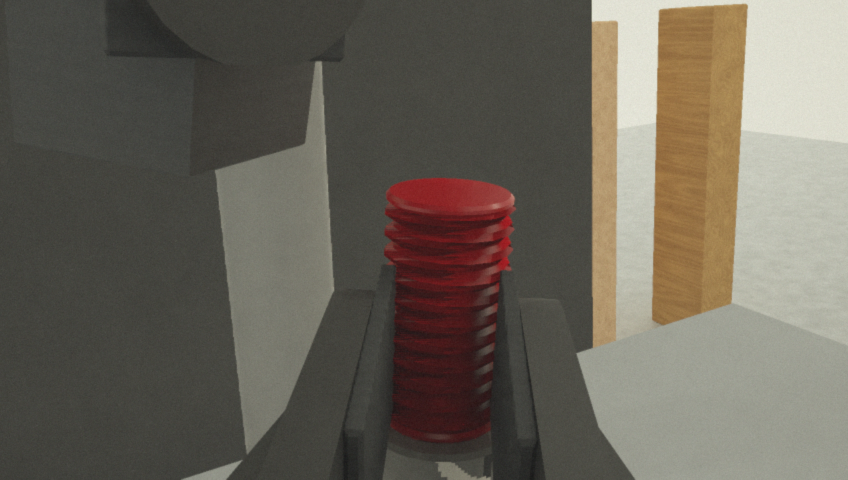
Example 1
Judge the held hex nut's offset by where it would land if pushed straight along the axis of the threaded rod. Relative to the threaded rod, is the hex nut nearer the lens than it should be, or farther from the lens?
Nearer

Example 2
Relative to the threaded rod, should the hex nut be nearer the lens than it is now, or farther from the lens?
Farther

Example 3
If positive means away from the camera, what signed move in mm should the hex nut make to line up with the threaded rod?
+8 mm

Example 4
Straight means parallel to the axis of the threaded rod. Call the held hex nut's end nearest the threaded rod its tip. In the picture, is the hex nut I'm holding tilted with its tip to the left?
Yes

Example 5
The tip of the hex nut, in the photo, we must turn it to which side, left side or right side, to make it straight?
right

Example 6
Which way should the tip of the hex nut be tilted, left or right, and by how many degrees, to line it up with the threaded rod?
Right, 7.4 degrees

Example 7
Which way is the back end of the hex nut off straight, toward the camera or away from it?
Toward the camera, by 11.4°.

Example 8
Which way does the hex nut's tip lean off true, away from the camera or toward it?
Away

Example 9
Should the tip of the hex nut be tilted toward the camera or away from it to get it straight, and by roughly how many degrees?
Toward the camera, 11.4°

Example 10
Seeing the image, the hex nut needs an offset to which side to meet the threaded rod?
The right

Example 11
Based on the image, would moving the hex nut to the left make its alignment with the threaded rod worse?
Yes
